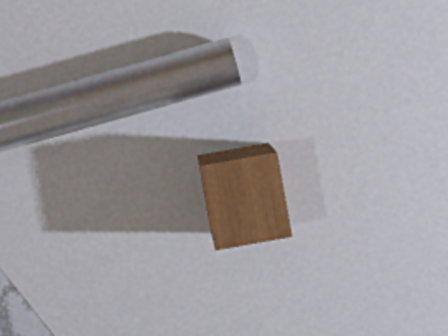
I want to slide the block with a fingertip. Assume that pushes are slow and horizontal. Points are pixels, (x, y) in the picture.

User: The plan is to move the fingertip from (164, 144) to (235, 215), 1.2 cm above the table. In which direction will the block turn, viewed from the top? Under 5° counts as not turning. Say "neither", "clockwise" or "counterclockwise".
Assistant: counterclockwise
